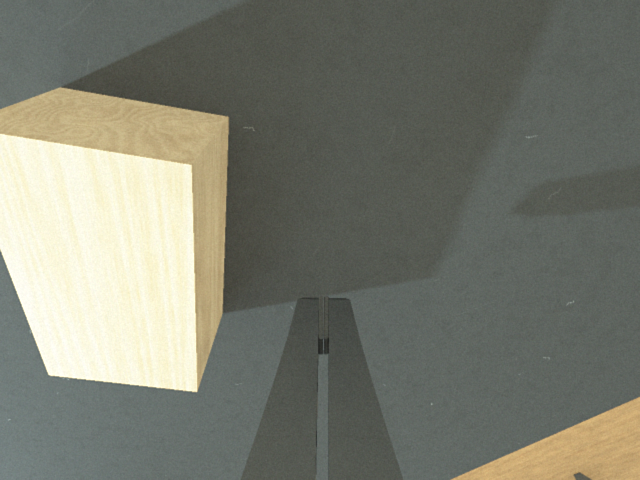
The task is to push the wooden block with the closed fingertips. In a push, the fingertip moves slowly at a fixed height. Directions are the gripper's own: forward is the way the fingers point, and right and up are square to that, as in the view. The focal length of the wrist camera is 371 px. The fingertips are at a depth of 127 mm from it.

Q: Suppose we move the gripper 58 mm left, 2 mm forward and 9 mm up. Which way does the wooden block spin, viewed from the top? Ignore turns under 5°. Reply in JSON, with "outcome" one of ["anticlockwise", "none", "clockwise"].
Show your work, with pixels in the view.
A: The push goes from (323, 305) to (148, 282).
In the view, it goes mostly left.
The center of mass is at (134, 252). Projected to the push's height, it's at (116, 276).
The push's line passes through the center of mass.
Pushing left, through the center of mass, slides it with almost no turn.
Answer: {"outcome": "none"}
